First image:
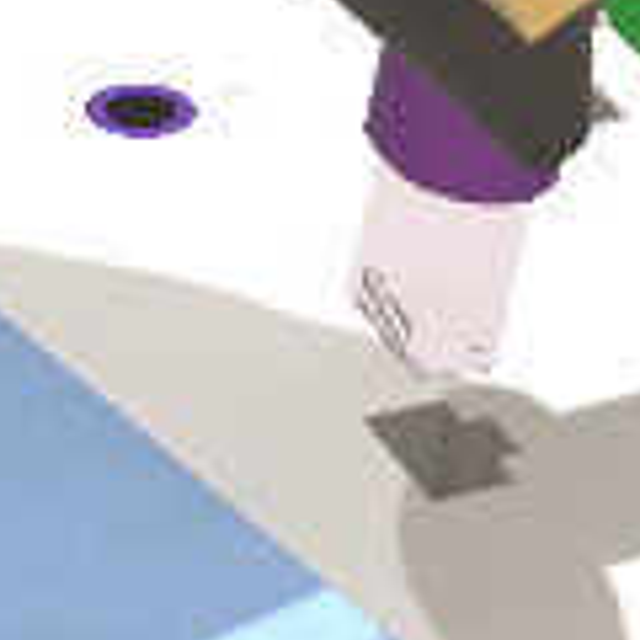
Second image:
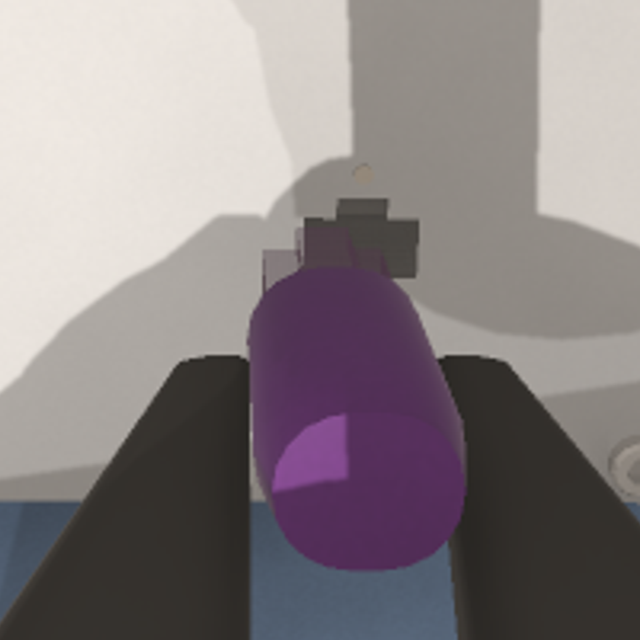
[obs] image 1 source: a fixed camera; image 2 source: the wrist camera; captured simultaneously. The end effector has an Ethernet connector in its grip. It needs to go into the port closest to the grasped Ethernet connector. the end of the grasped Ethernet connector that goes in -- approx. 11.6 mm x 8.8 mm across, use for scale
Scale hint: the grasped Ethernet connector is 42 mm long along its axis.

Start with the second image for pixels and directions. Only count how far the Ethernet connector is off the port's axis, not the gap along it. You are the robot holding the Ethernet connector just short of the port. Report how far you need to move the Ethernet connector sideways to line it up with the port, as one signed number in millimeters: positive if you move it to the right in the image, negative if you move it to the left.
+4.5 mm

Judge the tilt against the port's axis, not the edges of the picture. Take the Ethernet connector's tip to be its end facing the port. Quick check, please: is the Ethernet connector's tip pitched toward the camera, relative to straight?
No

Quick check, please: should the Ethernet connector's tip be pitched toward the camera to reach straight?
Yes

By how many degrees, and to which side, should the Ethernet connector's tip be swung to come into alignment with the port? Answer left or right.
2.3 degrees, right

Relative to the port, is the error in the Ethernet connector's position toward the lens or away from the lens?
Toward the lens
